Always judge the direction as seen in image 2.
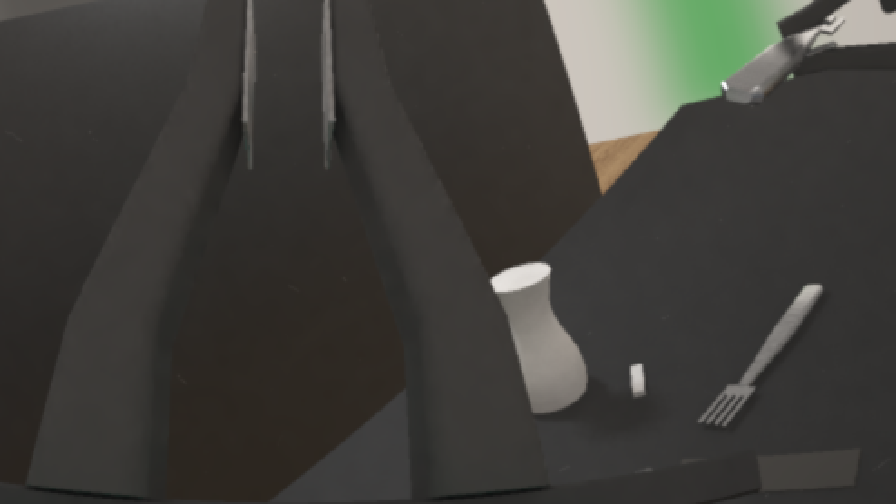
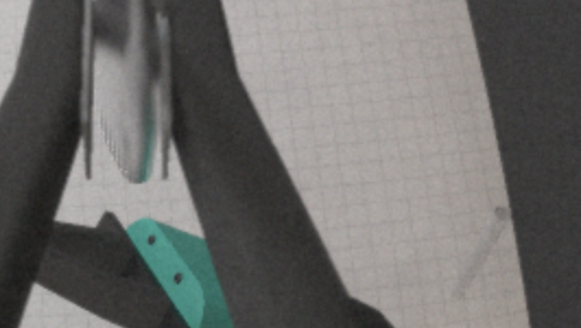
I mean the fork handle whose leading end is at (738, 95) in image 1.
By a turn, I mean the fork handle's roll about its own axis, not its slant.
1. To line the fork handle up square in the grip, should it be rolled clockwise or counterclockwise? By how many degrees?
28° clockwise
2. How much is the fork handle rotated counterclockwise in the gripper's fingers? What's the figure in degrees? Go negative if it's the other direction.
+28
